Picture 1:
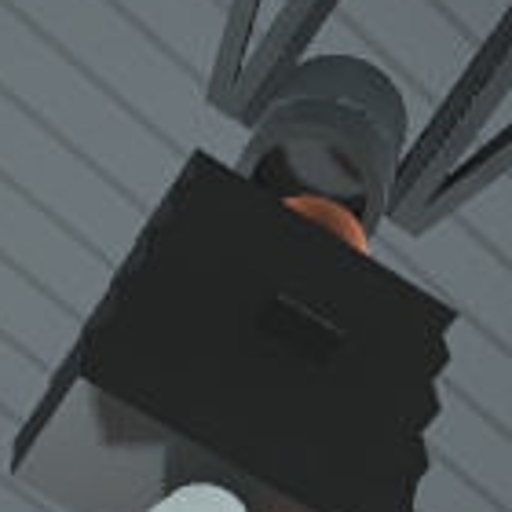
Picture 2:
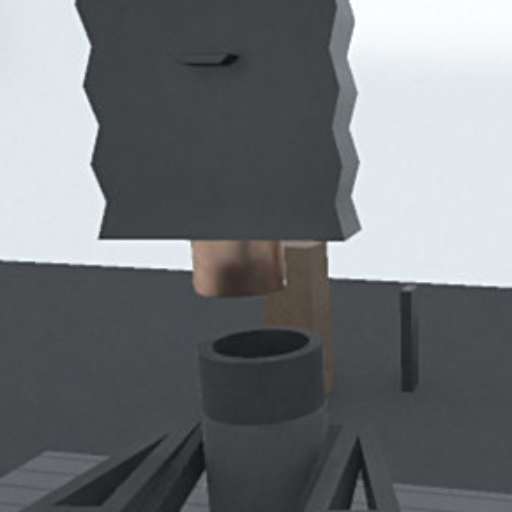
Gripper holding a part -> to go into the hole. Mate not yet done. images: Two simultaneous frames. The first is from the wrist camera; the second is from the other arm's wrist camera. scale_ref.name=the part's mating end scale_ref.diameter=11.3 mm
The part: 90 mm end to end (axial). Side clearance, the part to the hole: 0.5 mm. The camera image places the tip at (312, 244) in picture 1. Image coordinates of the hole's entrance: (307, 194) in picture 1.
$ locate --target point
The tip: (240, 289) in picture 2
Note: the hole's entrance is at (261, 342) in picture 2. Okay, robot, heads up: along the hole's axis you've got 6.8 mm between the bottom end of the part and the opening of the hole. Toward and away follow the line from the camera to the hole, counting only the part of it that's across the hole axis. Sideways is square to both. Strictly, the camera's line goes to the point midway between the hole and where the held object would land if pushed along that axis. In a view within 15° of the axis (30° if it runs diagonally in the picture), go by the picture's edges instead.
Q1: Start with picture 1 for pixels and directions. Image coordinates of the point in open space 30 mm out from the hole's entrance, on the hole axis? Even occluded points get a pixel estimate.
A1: (253, 323)

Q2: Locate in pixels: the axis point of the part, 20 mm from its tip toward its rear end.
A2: (274, 342)

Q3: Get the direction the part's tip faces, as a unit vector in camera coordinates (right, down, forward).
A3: [0.02, -0.48, 0.87]

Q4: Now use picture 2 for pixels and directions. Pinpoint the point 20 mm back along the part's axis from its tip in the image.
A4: (231, 130)

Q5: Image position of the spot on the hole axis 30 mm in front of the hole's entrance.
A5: (246, 104)

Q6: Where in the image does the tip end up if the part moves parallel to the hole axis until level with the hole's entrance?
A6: (244, 339)

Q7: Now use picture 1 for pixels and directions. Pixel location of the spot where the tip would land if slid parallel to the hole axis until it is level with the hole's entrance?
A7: (322, 218)

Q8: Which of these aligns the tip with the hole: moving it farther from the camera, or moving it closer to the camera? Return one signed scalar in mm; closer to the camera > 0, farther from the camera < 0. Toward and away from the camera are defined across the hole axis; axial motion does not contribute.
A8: +1.9

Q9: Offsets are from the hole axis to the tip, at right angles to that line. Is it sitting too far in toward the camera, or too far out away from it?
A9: Too far out away from it

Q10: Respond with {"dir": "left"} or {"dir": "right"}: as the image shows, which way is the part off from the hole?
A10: {"dir": "right"}

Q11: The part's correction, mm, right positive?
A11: -2.3 mm

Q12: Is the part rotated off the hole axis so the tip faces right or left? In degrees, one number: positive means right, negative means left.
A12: 0.0

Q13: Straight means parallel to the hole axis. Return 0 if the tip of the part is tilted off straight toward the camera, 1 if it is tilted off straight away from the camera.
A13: 0

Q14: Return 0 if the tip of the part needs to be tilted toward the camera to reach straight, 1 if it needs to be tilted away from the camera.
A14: 1
